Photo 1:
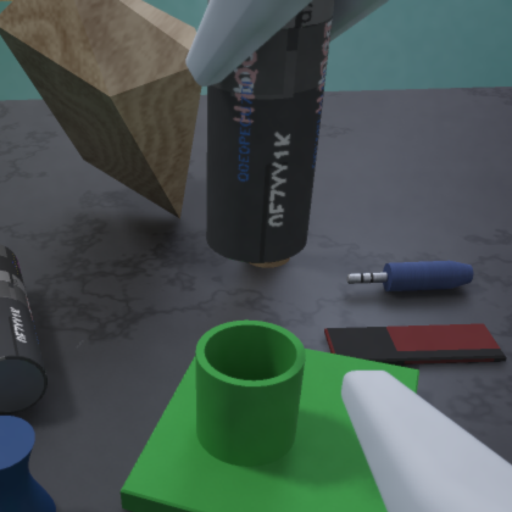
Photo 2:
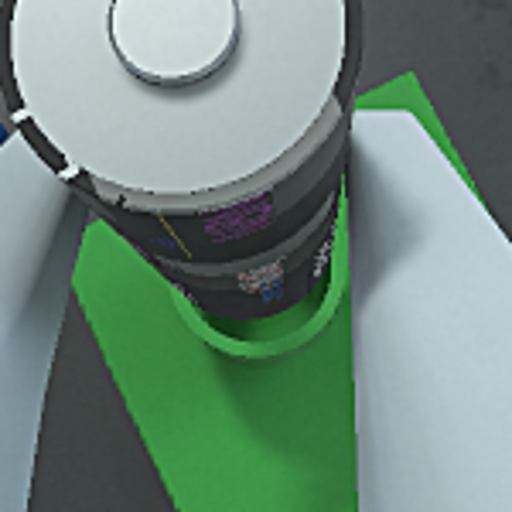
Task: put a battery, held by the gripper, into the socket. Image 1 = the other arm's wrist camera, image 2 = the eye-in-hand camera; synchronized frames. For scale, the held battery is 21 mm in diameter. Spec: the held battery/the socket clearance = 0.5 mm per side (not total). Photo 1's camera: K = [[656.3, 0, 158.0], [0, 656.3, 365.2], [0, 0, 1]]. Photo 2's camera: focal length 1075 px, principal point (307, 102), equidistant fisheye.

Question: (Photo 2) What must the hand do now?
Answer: It's lined up and straight, so push it straight in.

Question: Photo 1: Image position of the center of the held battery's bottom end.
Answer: (256, 239)

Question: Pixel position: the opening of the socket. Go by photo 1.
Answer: (250, 351)

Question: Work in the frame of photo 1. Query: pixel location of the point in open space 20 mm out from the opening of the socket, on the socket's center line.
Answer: (254, 278)

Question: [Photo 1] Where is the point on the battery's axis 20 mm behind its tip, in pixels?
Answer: (261, 145)

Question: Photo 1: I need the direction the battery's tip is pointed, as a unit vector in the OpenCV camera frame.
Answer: [0.04, 0.78, 0.62]

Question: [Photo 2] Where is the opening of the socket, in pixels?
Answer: (256, 267)

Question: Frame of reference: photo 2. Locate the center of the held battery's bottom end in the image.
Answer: (245, 232)

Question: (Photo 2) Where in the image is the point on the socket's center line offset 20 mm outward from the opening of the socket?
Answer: (248, 247)

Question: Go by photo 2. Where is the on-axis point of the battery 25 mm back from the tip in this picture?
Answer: (230, 189)

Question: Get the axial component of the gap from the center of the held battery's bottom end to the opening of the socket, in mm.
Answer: 29.5

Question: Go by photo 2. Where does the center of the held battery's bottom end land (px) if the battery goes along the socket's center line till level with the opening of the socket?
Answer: (256, 265)

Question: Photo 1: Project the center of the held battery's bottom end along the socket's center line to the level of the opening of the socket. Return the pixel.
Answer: (249, 350)
